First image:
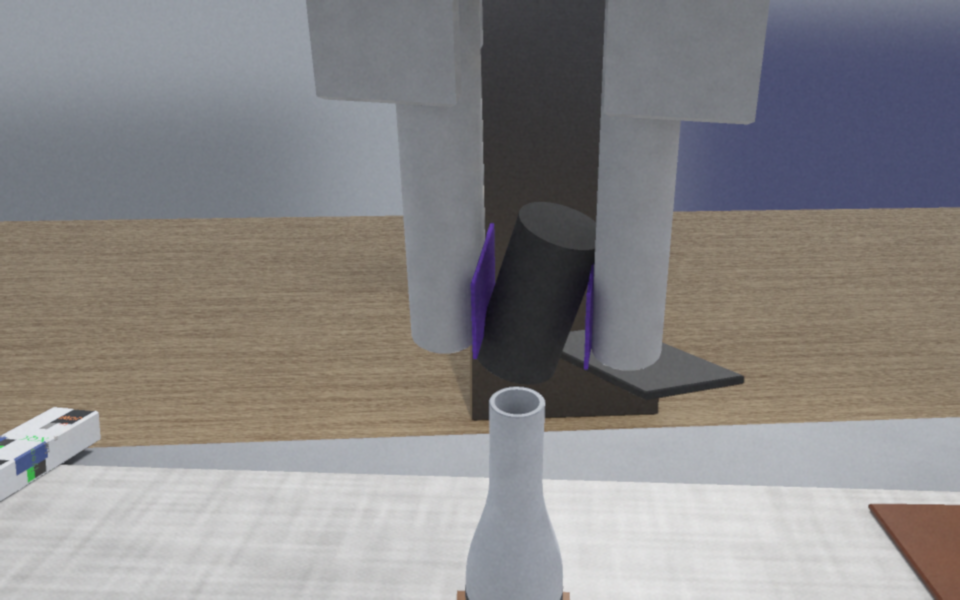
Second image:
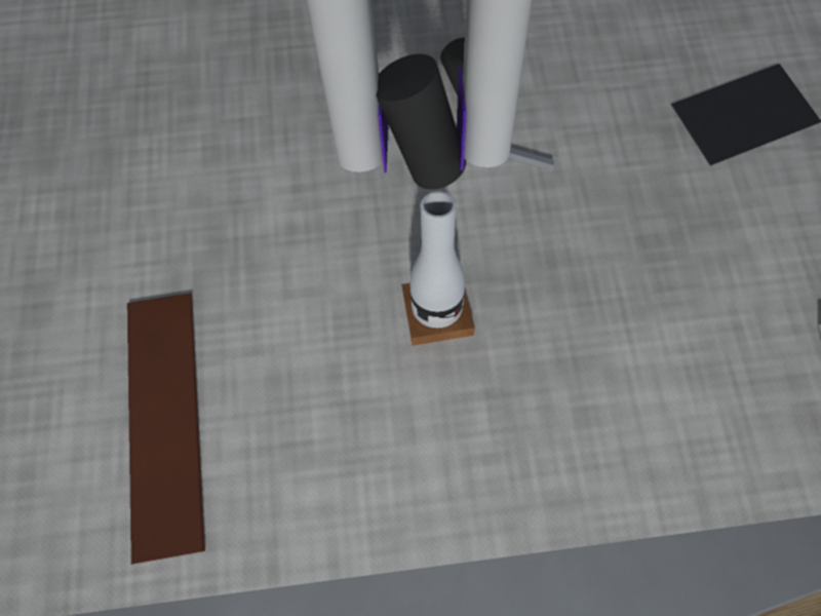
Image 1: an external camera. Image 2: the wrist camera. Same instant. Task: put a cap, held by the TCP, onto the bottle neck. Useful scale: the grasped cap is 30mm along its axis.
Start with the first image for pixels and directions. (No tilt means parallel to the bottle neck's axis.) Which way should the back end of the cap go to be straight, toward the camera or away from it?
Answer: Away from the camera, by 3°.

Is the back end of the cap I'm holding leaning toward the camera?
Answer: Yes.

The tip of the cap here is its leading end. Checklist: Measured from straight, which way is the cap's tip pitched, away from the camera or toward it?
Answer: The tip is pitched 3° away from the camera.

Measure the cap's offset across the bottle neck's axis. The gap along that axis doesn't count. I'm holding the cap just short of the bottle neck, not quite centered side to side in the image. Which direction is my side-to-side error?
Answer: Leftward.

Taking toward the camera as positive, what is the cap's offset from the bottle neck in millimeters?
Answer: 3.0 mm

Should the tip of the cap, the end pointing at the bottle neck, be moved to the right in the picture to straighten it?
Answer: Yes

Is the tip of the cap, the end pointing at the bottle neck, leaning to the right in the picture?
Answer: No

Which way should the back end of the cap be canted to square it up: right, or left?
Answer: It should be canted left.
